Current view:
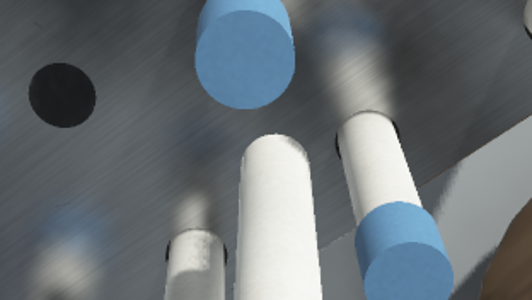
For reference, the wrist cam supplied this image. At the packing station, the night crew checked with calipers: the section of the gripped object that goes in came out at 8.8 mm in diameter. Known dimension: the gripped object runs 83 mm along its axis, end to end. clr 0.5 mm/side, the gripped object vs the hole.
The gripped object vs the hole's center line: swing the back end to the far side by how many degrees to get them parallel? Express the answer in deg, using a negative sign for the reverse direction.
1.2

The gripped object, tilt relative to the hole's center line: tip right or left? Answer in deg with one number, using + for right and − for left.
1.8

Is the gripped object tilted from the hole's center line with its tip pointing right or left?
Right
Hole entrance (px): (62,95)
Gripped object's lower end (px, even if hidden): (275,164)
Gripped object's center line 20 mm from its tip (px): (276,225)
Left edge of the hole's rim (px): (28,90)
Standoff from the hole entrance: 25.7 mm
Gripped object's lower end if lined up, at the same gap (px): (37,160)
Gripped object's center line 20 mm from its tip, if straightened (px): (281,230)
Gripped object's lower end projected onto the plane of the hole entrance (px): (268,99)
